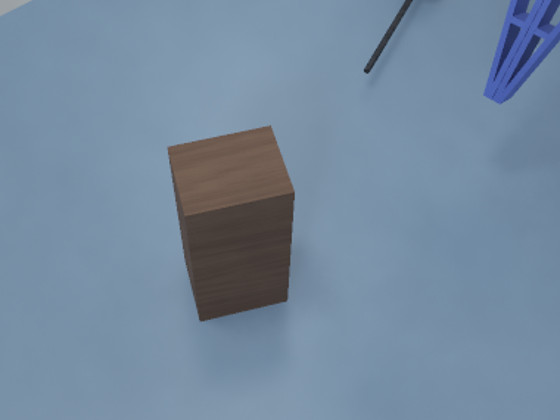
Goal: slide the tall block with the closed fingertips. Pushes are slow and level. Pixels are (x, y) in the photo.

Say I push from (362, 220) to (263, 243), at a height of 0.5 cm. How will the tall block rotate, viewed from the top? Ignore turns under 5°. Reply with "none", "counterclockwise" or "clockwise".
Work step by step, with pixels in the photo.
In the photo, it goes mostly left.
The center of mass is at (232, 230). Projected to the push's height, it's at (235, 274).
The push's line passes above the center of mass.
Pushing left, above the center of mass, turns it counterclockwise.
Answer: counterclockwise
